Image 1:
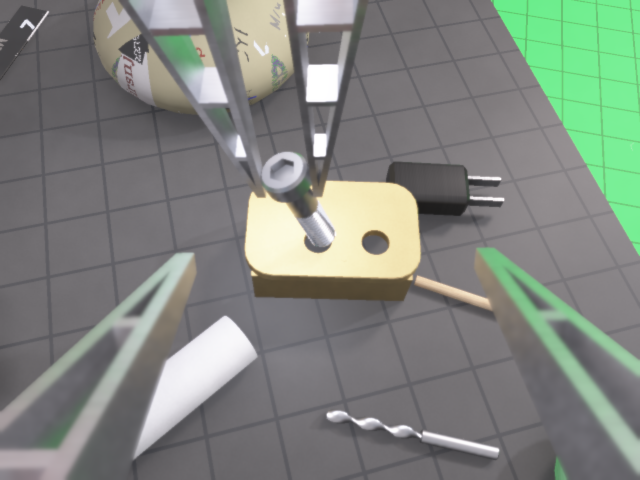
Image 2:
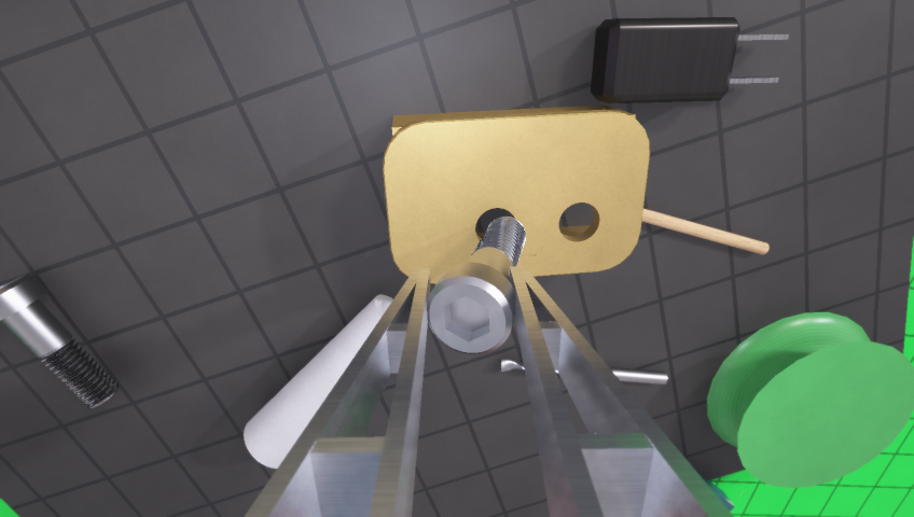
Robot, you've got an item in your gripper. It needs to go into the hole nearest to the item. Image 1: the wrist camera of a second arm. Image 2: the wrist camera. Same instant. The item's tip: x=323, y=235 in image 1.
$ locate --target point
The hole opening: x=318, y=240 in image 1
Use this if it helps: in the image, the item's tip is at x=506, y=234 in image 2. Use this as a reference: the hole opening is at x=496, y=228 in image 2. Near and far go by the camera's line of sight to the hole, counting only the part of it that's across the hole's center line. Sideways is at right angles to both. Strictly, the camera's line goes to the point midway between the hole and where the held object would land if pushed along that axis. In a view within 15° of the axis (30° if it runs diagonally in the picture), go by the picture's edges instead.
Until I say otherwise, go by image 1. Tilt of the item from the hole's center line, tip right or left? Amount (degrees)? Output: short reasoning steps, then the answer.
Tip at x=323, y=235
50 mm back along its center line: x=282, y=171
If it were straight, that would be at x=329, y=169
The difference has a component of 46.6 px left
At about 2.73 px/mm, that's 46.6 / 2.73 = 17.1 mm
Its back end leans asin(17.1 / 50) = 20° that way, so its tip points right
Answer: 20 degrees right
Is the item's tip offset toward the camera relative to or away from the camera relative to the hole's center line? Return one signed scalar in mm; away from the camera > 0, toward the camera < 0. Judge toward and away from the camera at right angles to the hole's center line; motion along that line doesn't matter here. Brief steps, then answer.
Image 1: tip at x=323, y=235, hole at x=318, y=240
Image 2: tip at x=506, y=234, hole at x=496, y=228
Let g be the gap along the axis, d the offset away from image 1's camera, and s the offset to the right in image 1
s ≈ 2.2 mm
In image 1 it looks 2.2 mm out along the axis: 0.48 g + 0.88 d - 0.01 s = 2.2
In image 2 it looks 3.0 mm out along the axis: 0.38 g - 0.82 d + 0.42 s = 3.0
Solving: g = 5.0 mm, d = -0.2 mm
Answer: -0.2
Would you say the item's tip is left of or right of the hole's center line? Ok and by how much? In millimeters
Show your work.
Tip at x=323, y=235, hole at x=318, y=240
Gap along the axis ≈ 5.0 mm
Pushed straight in, it lands at x=322, y=241
Its miss has a component of 5.0 px right
Scale that way ≈ 2.23 px/mm
Offset = 5.0 / 2.23 = 2.2 mm
Answer: 2.2 mm right
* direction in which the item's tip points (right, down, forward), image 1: [0.30, 0.47, 0.83]
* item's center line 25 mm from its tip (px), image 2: x=490, y=268
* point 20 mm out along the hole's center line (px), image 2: x=508, y=253
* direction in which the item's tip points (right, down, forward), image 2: [0.25, -0.39, 0.89]
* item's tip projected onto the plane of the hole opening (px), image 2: x=503, y=228
